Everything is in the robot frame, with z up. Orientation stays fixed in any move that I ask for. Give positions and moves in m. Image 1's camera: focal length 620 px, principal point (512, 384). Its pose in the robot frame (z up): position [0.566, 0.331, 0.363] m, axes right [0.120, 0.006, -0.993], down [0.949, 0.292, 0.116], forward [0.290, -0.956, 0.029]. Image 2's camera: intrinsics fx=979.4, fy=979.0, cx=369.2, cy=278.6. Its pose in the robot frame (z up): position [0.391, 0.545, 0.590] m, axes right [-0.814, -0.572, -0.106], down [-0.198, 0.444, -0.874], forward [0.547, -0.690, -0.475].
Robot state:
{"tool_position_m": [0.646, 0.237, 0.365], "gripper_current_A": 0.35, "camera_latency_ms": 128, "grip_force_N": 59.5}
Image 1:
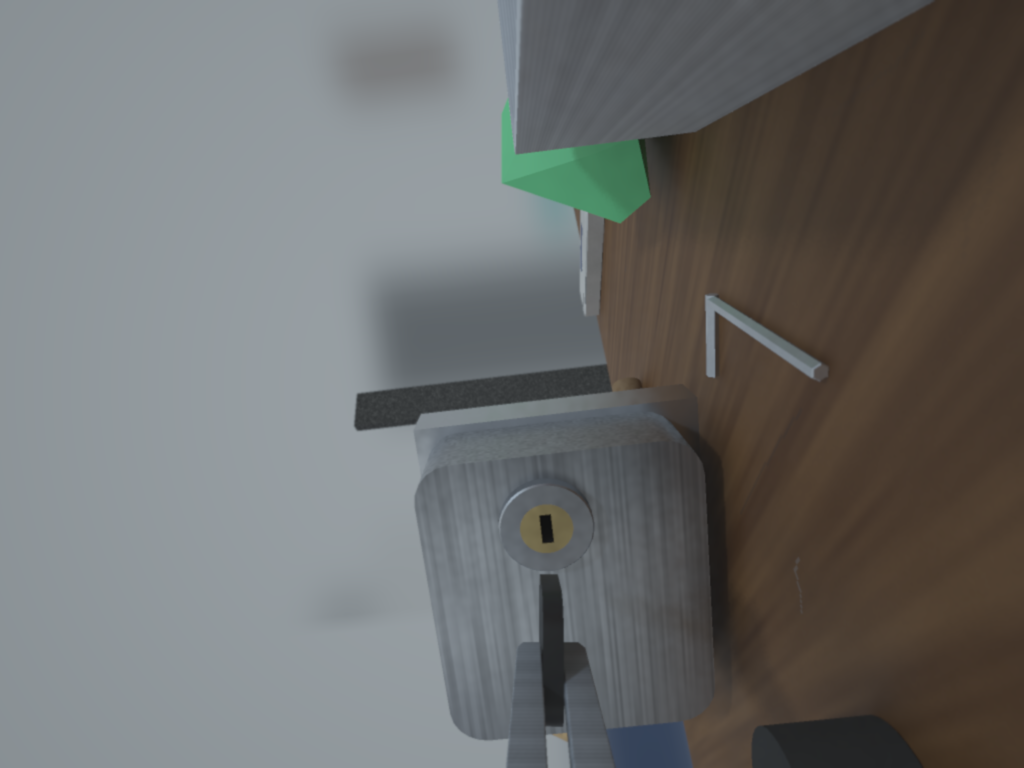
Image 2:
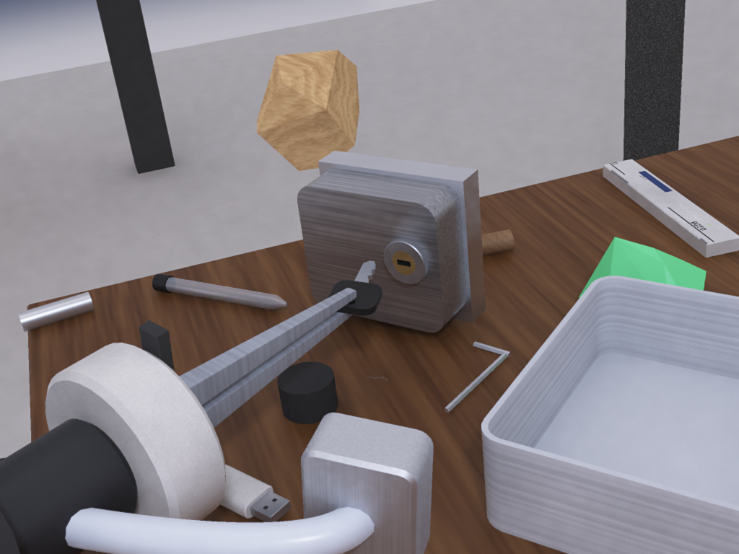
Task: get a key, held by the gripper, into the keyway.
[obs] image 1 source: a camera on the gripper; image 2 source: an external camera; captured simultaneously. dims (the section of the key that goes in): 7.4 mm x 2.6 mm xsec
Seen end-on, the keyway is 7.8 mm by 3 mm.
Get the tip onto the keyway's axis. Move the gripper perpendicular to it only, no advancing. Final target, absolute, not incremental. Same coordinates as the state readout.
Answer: [0.634, 0.236, 0.363]
